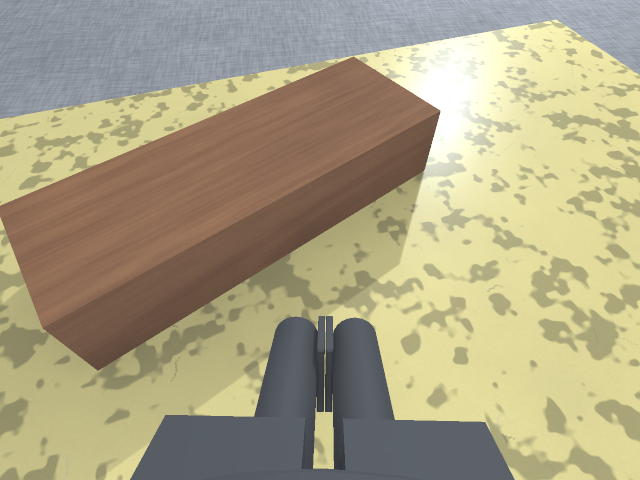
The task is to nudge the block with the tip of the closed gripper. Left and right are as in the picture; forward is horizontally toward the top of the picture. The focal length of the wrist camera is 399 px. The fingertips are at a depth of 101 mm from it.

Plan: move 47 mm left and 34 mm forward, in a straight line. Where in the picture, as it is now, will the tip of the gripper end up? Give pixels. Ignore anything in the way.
[171, 238]

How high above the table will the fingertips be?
18 mm

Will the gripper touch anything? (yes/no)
yes

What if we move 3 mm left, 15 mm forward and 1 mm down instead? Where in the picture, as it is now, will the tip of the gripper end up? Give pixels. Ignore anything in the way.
[314, 295]

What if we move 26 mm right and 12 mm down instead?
[419, 361]

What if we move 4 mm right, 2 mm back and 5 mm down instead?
[341, 358]

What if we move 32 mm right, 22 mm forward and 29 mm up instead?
[465, 198]

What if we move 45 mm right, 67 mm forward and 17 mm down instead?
[440, 195]
